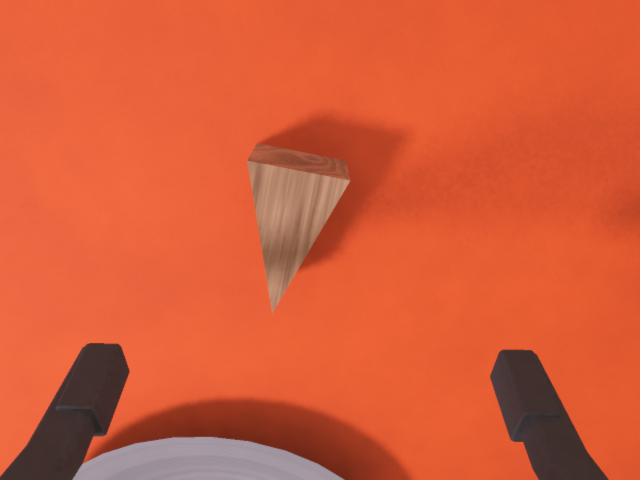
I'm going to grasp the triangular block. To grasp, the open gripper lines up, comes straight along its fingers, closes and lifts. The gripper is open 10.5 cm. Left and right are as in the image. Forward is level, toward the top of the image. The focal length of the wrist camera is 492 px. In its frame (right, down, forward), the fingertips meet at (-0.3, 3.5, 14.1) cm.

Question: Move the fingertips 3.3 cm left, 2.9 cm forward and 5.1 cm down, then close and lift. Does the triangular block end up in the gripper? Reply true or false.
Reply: true

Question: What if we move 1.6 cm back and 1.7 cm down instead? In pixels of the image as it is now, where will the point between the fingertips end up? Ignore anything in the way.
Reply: (311, 370)

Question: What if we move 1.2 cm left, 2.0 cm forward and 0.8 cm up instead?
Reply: (261, 316)
